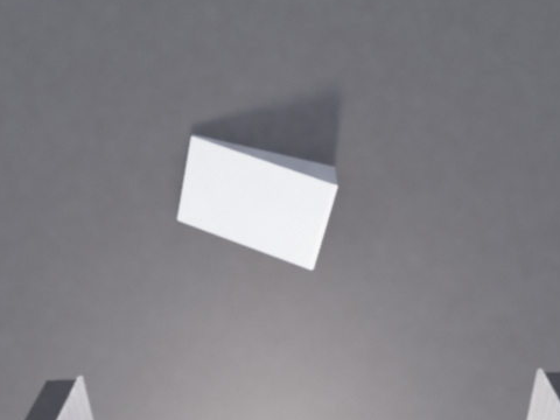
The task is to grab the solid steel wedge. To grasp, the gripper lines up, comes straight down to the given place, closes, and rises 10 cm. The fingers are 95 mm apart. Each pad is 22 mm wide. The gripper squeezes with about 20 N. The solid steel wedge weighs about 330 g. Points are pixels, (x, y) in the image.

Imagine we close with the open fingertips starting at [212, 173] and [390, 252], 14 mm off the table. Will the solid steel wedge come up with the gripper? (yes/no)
no
